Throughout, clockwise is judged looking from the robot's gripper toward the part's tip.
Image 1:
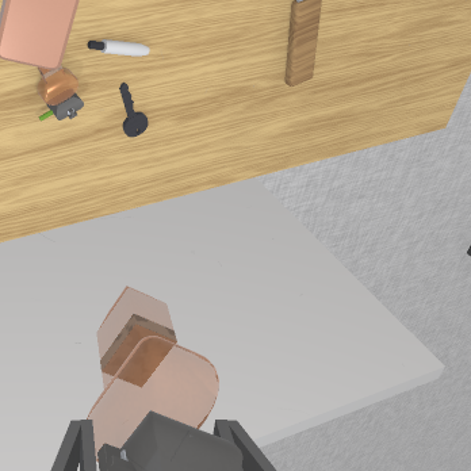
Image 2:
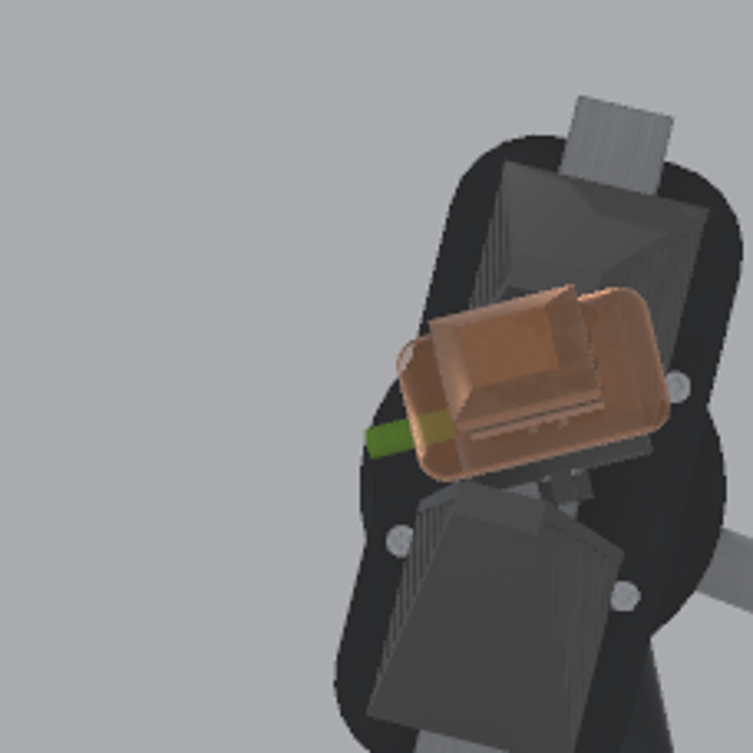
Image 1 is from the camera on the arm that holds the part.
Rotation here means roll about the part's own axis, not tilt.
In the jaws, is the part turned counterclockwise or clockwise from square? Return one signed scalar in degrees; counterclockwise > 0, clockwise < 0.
-27
